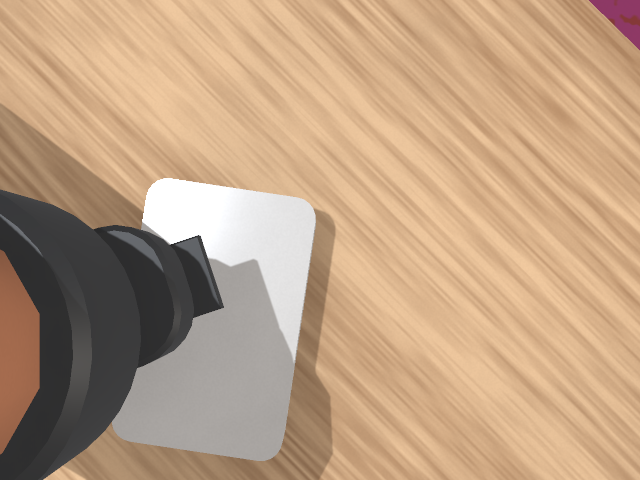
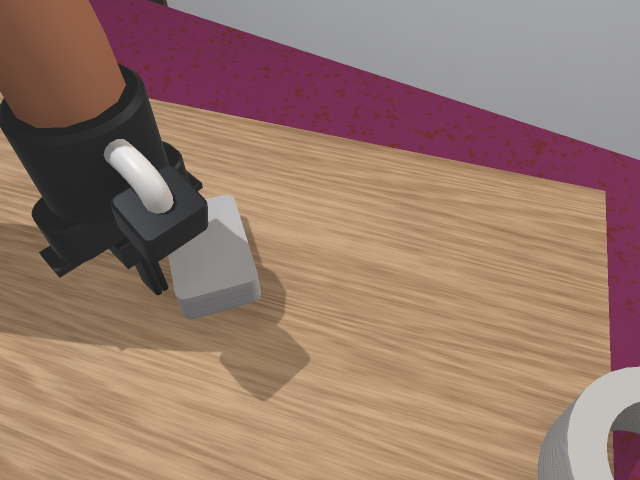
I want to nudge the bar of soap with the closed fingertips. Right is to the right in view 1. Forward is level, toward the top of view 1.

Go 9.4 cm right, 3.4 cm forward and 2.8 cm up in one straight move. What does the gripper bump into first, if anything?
The bar of soap
